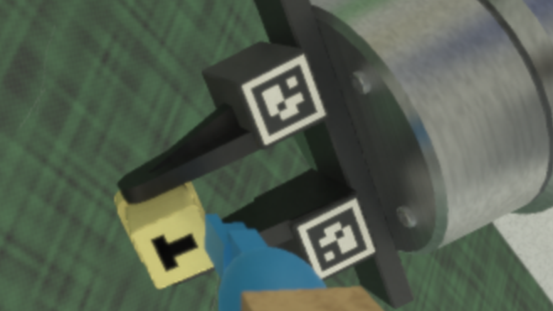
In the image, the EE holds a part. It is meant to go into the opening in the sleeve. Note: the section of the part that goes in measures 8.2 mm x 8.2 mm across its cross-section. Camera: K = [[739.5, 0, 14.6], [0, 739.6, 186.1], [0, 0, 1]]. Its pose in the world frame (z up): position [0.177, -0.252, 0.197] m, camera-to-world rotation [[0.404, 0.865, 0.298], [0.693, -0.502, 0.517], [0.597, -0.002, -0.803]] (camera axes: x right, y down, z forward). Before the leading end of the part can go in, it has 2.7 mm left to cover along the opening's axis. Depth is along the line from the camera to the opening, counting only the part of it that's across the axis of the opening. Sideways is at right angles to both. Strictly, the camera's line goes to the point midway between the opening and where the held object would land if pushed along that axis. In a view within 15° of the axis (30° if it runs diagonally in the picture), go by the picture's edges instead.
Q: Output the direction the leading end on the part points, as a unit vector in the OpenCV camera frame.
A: [0.02, -0.33, 0.94]
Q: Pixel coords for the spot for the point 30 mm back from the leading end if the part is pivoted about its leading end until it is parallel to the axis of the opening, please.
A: (262, 295)
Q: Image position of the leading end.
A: (223, 230)
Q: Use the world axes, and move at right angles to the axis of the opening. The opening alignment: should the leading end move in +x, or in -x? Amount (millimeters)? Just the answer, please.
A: +x, 1.5 mm
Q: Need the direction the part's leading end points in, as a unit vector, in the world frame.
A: [0.00, 0.67, -0.75]
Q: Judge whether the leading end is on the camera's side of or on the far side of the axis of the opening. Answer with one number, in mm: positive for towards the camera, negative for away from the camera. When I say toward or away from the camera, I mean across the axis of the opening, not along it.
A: 0.5
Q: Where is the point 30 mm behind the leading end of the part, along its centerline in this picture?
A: (264, 294)
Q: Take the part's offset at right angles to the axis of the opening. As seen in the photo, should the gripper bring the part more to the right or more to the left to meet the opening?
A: It should bring it more to the left.
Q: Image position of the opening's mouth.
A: (176, 248)
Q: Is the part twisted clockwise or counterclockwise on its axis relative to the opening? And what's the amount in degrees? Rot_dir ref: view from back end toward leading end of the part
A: Clockwise, 23.2°
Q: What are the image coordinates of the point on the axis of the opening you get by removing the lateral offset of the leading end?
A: (178, 253)
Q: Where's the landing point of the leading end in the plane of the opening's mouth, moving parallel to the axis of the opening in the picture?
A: (220, 225)
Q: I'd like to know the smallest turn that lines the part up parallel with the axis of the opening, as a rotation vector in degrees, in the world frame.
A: [1, 0, 0]
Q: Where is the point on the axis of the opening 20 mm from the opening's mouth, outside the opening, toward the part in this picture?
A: (194, 290)
